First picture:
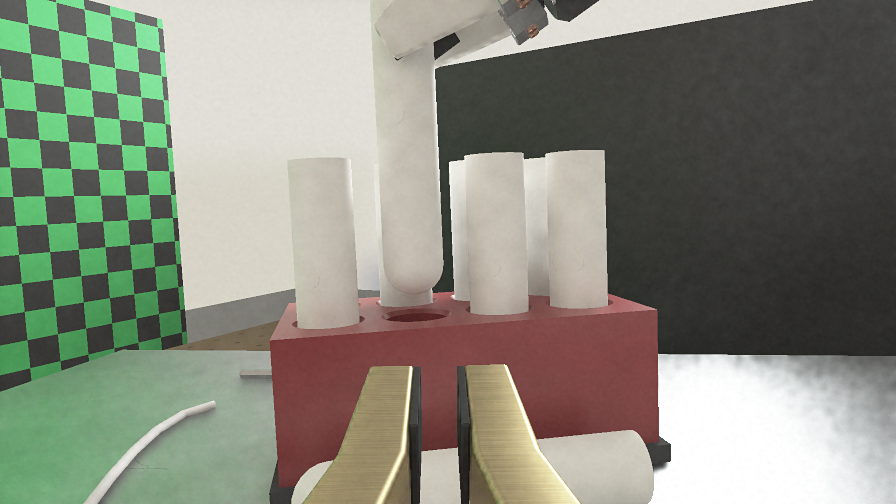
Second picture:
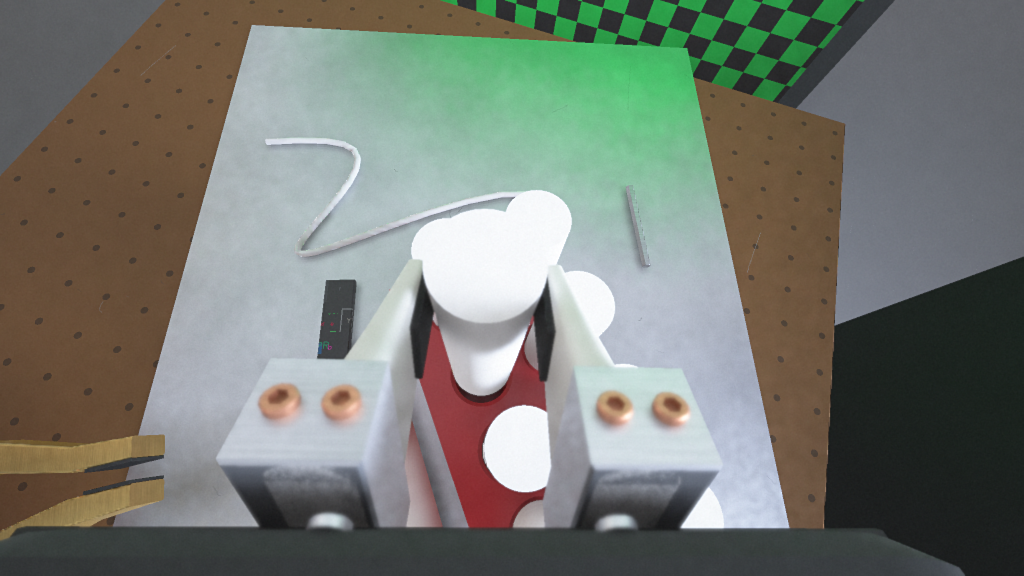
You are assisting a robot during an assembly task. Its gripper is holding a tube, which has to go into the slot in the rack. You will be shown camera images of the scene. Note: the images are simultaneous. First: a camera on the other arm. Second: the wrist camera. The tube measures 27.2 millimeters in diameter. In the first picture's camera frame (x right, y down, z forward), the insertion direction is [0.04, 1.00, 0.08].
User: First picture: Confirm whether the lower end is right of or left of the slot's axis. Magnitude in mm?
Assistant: Left, 0.1 mm
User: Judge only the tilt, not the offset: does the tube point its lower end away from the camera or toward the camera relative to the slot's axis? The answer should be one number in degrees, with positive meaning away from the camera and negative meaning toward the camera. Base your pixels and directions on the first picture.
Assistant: 0
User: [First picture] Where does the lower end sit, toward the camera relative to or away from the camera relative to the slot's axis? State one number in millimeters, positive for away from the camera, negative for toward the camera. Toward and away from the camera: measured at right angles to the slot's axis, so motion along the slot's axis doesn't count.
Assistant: -0.1
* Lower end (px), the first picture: [414, 293]
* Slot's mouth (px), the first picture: [416, 314]
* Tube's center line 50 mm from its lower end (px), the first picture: [409, 183]
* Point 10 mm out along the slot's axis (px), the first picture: [415, 293]
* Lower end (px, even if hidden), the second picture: [481, 370]
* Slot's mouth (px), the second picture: [481, 374]
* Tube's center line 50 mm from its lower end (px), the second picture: [482, 347]
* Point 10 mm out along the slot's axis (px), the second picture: [481, 371]
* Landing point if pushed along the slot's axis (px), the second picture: [481, 374]
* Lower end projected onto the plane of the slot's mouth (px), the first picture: [415, 314]
